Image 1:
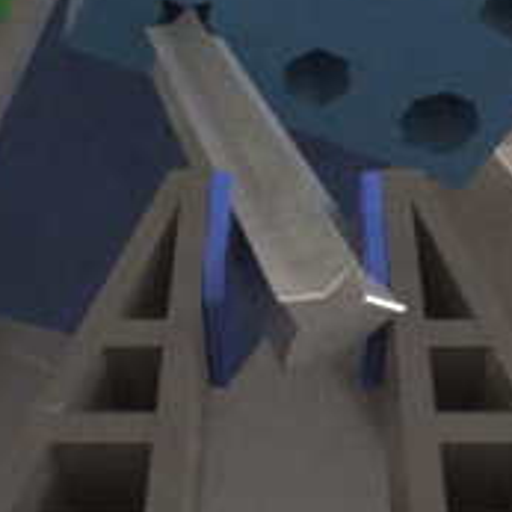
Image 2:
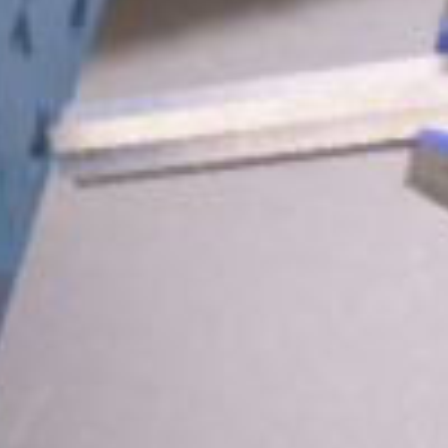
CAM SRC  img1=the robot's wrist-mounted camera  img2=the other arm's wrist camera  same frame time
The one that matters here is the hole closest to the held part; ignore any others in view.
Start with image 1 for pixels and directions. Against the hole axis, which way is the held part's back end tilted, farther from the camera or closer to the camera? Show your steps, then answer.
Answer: Leading end at (180,44)
50 mm back along its center line: (253,174)
If it were straight, that would be at (173,267)
The difference has a component of 78.1 px closer to the camera
At about 5.67 px/mm, that's 78.1 / 5.67 = 13.8 mm
Its back end leans asin(13.8 / 50) = 16° that way, so its leading end points farther from the camera
Final answer: Closer

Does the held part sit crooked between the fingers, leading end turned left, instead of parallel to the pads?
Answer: Yes

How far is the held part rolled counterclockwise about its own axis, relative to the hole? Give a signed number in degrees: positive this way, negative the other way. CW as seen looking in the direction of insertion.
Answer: 28

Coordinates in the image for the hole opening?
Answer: (183,26)

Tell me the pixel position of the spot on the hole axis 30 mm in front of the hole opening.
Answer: (180,141)

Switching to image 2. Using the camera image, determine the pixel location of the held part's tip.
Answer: (64,149)

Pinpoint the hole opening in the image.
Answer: (39,141)

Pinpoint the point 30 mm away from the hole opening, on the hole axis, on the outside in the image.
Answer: (224,169)

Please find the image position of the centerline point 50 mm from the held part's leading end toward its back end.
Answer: (364,111)

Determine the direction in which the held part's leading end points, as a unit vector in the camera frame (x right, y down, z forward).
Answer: [-0.93, 0.12, 0.34]

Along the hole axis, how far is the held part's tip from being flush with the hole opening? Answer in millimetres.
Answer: 4.0 mm

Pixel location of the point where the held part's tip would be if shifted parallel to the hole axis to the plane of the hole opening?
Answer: (40,145)

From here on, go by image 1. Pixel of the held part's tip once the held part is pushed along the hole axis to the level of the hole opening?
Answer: (181,31)

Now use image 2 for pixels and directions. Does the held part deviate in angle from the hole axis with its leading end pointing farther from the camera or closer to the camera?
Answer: Farther

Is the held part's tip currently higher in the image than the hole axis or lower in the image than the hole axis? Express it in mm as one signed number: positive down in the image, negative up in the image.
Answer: 0.6

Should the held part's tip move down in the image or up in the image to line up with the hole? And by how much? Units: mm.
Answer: Up, 0.6 mm
